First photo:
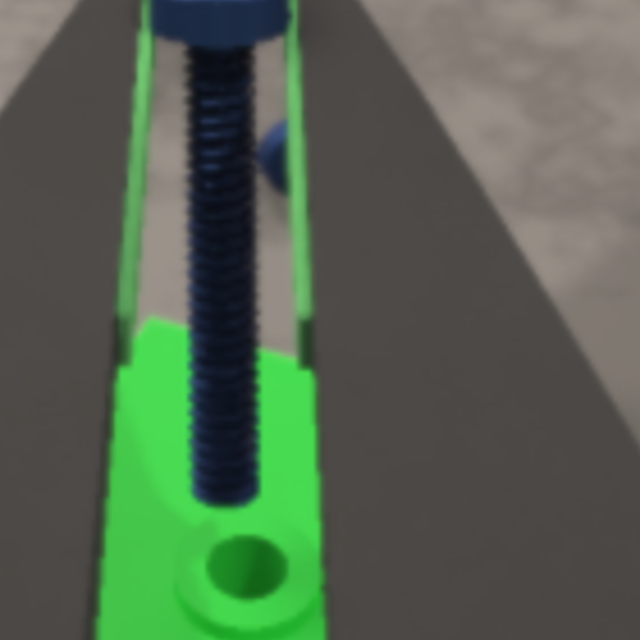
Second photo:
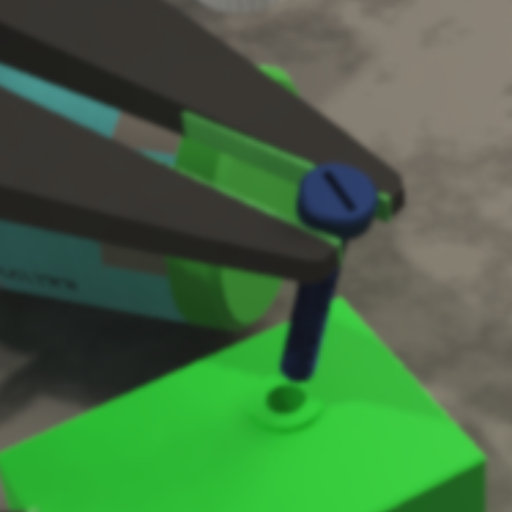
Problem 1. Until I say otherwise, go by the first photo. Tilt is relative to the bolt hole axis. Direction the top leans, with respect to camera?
Away from the camera.
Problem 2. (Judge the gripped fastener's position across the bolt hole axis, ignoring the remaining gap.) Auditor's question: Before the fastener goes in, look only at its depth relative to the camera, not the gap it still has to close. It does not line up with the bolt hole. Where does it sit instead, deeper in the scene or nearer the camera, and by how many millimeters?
Deeper in the scene, 1.6 mm
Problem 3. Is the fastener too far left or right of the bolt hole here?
left
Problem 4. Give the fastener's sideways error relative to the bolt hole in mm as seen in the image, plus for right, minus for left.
-1.8 mm
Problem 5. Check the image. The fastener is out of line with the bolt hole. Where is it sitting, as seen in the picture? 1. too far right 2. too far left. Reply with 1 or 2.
2
